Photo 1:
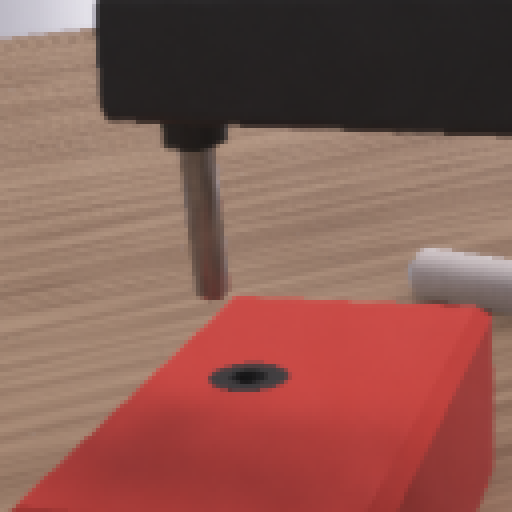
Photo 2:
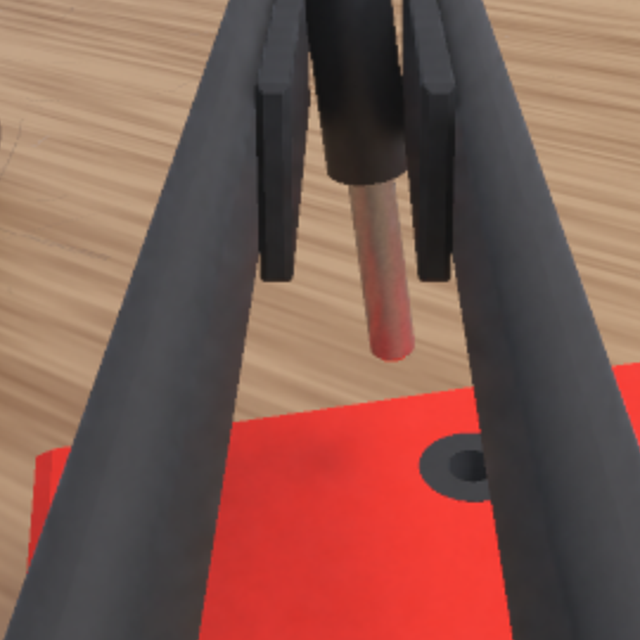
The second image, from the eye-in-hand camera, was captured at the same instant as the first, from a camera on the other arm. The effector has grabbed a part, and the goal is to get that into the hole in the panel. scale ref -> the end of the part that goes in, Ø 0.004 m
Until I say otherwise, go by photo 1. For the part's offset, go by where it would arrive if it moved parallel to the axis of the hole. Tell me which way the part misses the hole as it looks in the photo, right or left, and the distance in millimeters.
Left, 3.5 millimeters
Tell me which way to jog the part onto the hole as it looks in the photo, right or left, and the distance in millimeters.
Right, 3.5 millimeters
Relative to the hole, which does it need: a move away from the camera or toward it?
away
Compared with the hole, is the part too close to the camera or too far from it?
Too close
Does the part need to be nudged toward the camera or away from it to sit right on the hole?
Away from it
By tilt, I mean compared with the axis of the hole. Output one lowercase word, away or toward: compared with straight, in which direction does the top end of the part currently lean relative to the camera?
toward
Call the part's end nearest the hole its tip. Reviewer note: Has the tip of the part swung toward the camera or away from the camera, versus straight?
The tip has swung 5° away from the camera.
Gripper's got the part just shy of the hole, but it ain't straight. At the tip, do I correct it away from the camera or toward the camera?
Toward
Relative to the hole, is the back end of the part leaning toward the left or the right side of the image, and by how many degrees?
Toward the left side, 2 degrees
